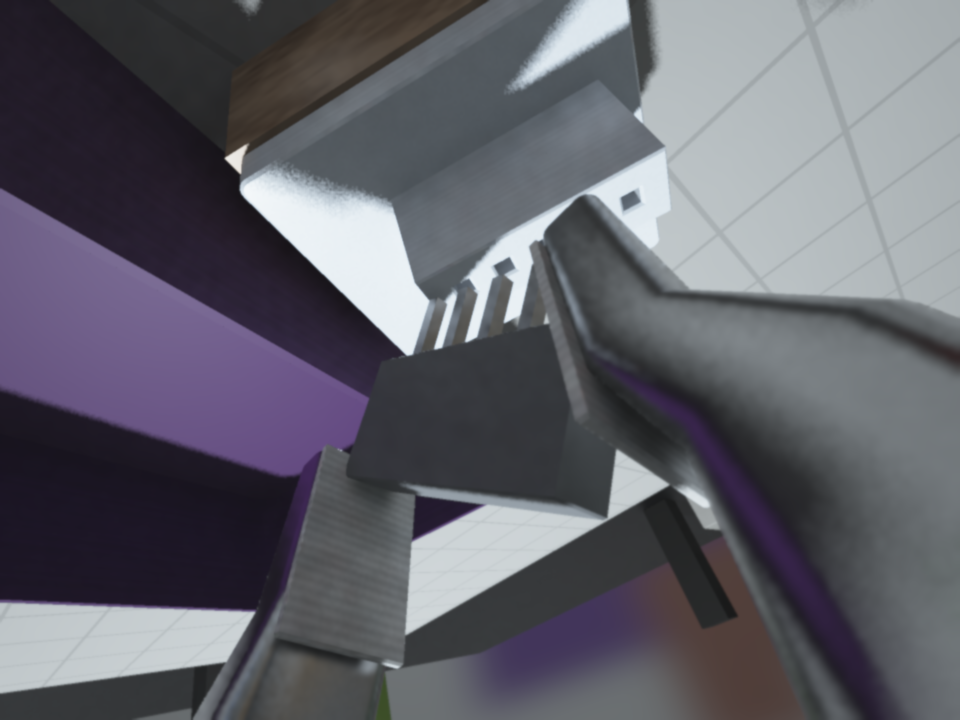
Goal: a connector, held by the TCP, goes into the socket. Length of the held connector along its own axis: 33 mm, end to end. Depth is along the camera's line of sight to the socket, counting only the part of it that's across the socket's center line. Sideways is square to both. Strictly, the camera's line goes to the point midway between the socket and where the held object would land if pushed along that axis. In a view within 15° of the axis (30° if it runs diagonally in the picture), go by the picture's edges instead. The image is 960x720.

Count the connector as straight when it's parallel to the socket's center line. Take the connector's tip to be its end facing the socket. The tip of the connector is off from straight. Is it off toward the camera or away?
toward
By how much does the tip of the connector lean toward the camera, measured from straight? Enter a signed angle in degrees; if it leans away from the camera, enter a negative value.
3°
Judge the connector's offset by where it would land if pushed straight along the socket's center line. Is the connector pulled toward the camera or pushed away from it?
pulled
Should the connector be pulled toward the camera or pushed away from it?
pushed
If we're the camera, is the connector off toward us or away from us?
toward us
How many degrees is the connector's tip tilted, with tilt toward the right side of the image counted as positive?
33°
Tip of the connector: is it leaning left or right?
Right.
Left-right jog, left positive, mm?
-8.6 mm
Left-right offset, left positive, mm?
8.6 mm
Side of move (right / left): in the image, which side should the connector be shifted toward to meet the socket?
Right
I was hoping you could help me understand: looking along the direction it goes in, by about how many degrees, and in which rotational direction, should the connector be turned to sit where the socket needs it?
23° clockwise
